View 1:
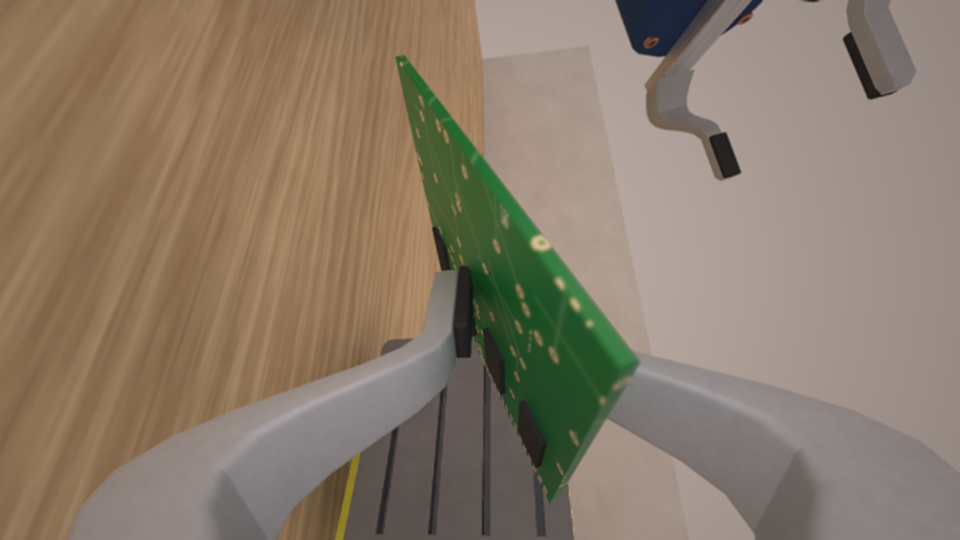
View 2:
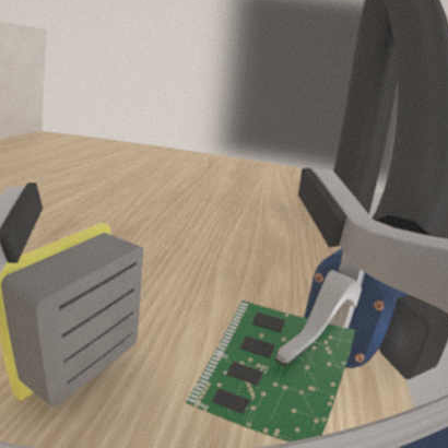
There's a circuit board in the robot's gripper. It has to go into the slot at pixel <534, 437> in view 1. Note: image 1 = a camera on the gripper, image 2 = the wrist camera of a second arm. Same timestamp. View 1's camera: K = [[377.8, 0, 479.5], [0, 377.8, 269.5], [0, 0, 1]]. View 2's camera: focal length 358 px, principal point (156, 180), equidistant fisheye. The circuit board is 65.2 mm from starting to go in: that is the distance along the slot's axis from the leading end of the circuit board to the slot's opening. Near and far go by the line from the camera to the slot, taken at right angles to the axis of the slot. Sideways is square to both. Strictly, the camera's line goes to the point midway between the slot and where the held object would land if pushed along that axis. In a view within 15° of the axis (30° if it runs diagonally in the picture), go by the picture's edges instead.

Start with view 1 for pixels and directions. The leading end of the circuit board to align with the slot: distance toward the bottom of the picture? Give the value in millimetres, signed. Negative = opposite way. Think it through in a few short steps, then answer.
Leading end at (489, 367), slot at (534, 437)
Gap along the axis ≈ 65.2 mm
Pushed straight in, it lands at (508, 445)
Its miss has a component of 7.2 px toward the bottom of the picture
Scale that way ≈ 2.92 px/mm
Offset = 7.2 / 2.92 = 2.5 mm
Final answer: -2.5
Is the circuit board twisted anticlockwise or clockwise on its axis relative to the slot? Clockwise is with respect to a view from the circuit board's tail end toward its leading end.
Anticlockwise
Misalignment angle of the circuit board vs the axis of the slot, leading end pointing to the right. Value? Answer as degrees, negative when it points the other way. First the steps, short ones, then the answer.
Leading end at (489, 367)
50 mm back along its center line: (473, 199)
If it were straight, that would be at (448, 200)
The difference has a component of 24.5 px to the right
At about 7.72 px/mm, that's 24.5 / 7.72 = 3.2 mm
Its tail end leans asin(3.2 / 50) = 4° that way, so its leading end points to the left
Final answer: -4
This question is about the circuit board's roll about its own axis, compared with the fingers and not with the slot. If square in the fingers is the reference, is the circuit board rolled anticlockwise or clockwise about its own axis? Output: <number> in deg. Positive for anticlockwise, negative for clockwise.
22
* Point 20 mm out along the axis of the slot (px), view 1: (533, 419)
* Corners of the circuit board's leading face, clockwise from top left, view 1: (444, 281), (450, 279), (554, 495), (547, 498)
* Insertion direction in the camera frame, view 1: [0.12, 0.63, 0.77]
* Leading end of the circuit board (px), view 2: (216, 349)
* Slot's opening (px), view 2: (102, 284)
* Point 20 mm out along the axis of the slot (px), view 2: (133, 299)
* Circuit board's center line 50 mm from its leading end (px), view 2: (322, 382)
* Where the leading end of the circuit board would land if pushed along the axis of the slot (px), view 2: (105, 297)
